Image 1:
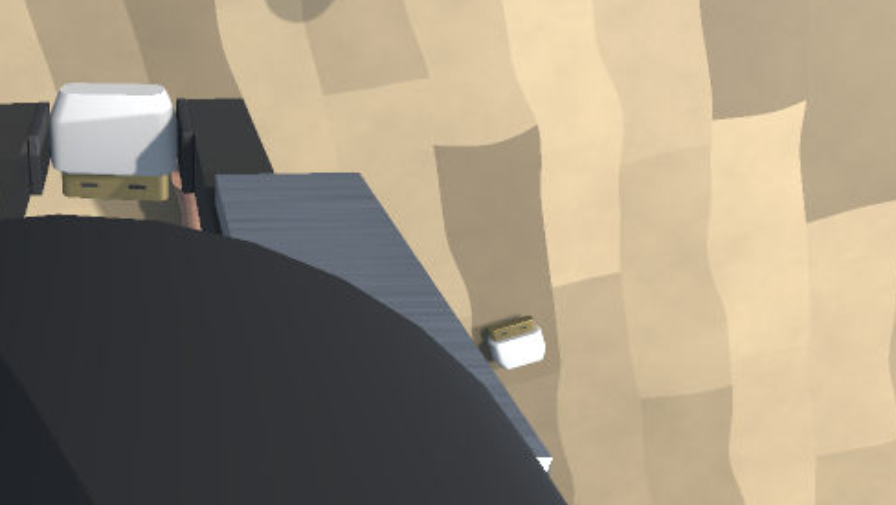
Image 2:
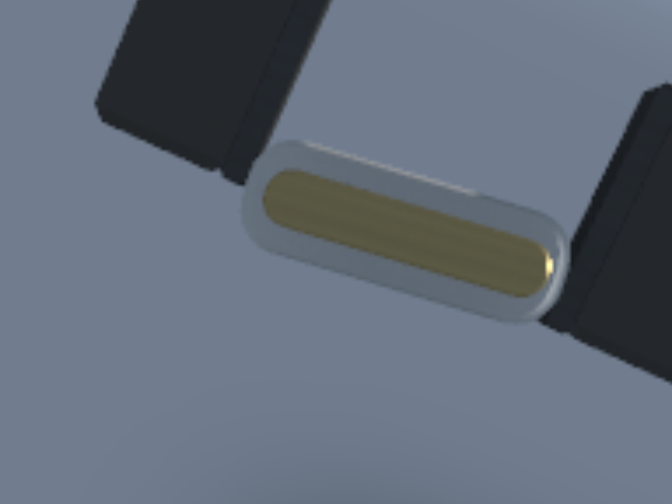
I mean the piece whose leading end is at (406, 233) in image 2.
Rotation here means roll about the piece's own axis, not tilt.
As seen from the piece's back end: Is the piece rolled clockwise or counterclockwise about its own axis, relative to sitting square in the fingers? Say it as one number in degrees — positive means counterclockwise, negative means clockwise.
-8
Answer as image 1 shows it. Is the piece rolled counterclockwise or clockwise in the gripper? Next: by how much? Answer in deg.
Clockwise, 8 deg
